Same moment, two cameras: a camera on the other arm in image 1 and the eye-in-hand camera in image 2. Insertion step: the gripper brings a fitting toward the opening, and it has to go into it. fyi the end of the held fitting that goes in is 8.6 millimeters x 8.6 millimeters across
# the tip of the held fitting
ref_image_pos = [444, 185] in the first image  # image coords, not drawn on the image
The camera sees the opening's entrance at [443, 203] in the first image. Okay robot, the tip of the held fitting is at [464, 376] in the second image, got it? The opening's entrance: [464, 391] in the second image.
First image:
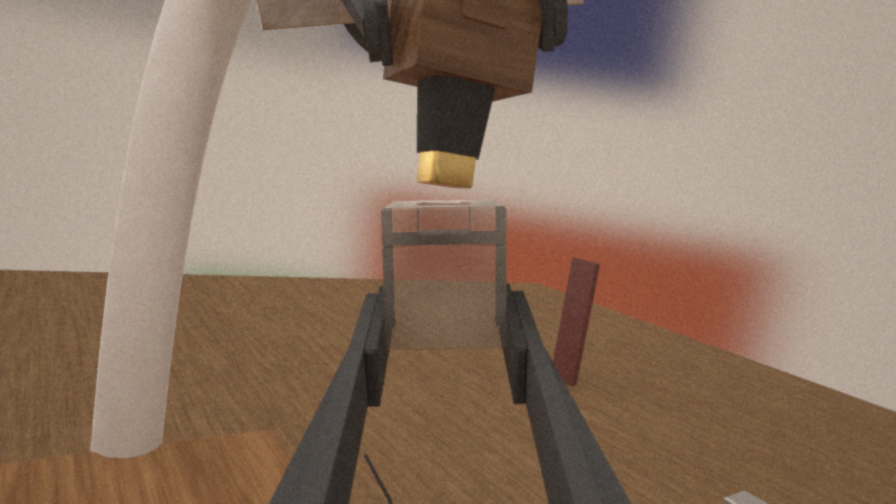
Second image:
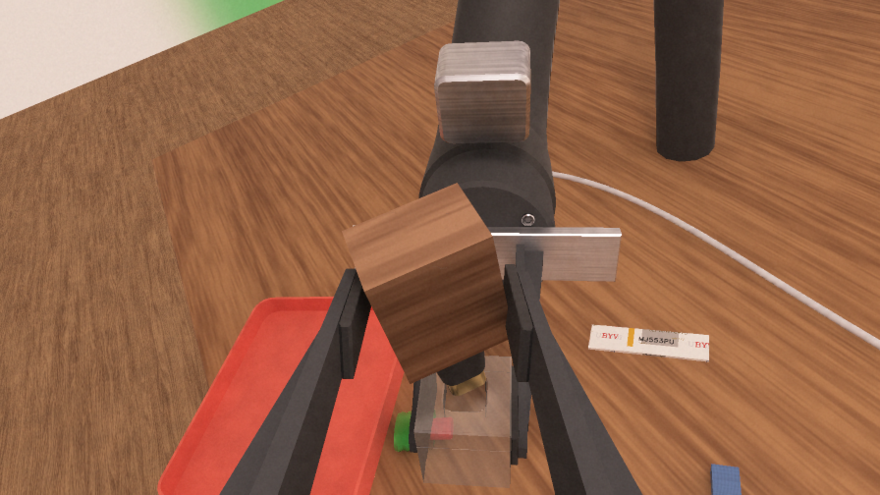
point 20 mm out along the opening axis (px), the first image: [441, 93]
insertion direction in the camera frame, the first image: [0.02, 0.99, 0.14]
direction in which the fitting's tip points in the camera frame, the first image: [-0.12, 0.99, 0.06]
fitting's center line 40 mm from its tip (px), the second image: [423, 261]
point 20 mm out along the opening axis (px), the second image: [461, 337]
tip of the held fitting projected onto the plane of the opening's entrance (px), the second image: [464, 384]
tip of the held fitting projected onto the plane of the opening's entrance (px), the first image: [444, 203]
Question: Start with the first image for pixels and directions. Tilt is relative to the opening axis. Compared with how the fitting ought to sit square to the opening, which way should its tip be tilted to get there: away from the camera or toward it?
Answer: Away from the camera
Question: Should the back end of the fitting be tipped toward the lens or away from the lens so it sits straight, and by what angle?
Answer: Toward the lens, 4.6°
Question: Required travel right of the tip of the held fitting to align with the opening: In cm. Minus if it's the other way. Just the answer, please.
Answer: -0.01
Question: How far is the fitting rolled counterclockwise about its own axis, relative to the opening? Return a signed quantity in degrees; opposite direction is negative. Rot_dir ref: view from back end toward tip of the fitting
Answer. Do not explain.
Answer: 25.5
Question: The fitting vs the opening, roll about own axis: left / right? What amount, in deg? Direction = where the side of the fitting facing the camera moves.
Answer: right, 25.5 degrees
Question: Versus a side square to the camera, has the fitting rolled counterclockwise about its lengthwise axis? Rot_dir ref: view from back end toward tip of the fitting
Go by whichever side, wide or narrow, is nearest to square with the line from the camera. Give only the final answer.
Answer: yes
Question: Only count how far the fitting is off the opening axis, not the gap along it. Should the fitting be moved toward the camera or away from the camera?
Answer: away from the camera
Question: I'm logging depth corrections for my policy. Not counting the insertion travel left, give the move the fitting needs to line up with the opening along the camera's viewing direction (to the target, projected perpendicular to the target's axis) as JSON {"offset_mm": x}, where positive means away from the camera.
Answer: {"offset_mm": 2.0}
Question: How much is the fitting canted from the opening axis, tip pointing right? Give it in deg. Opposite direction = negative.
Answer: -7.9
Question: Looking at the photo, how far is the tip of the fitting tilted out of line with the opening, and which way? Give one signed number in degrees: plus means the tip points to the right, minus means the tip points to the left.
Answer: -7.9°
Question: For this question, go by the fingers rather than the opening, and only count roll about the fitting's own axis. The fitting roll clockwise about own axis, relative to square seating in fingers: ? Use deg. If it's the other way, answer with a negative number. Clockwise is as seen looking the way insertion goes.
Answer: -21.3
